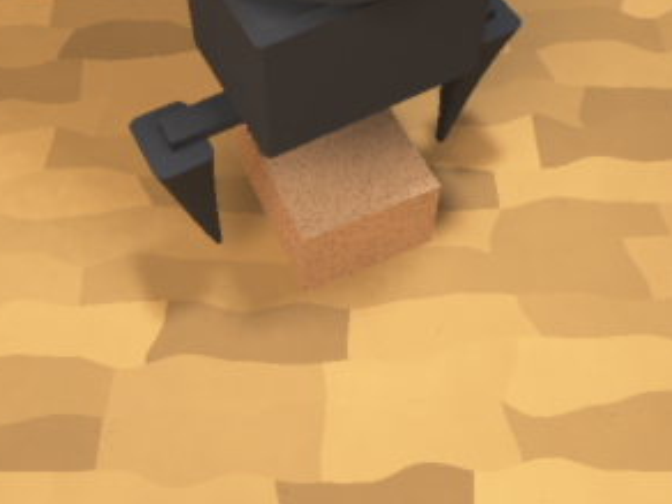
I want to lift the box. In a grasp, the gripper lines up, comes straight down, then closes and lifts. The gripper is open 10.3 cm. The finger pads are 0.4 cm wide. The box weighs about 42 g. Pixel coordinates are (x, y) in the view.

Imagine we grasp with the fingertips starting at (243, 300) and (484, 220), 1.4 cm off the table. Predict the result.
It slips out as the fingers close.
